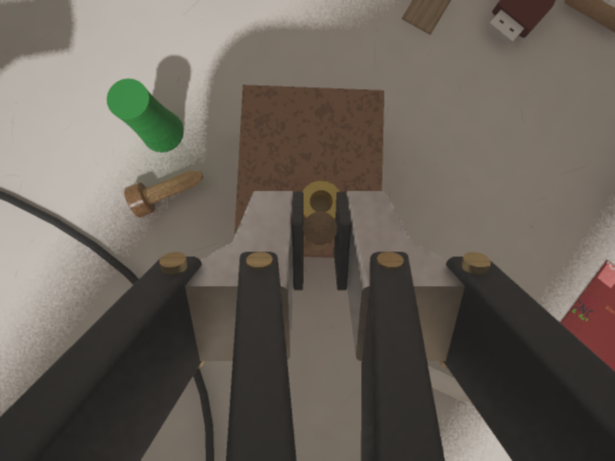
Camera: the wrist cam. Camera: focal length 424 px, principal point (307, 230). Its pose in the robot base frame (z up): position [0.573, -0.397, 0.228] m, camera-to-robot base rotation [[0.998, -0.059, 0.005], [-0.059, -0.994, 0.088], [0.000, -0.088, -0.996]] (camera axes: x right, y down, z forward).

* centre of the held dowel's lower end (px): (317, 237)
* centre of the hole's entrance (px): (321, 201)
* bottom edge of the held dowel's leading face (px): (317, 250)
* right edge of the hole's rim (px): (332, 201)
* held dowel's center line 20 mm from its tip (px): (318, 231)
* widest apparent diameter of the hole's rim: 23 px
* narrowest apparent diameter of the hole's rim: 23 px
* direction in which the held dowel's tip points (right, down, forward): [0.00, 0.09, 1.00]
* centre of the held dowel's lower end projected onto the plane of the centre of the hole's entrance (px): (315, 241)
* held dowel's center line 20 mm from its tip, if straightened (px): (318, 231)
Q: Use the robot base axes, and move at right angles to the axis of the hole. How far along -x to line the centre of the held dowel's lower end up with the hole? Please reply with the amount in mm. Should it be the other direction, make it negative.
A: -3
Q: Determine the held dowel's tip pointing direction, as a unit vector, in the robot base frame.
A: [0.00, 0.00, -1.00]
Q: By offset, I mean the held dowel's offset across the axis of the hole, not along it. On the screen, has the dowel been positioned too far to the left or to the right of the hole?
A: It has been positioned too far to the left.
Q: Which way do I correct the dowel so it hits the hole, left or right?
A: right
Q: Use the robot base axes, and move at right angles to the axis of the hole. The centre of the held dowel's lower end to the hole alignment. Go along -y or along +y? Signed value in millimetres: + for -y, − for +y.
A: -14
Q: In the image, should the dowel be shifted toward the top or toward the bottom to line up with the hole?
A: Toward the top
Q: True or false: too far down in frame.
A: True
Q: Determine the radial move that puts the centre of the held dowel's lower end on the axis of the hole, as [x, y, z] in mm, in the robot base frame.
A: [2.8, 14.4, 0.0]
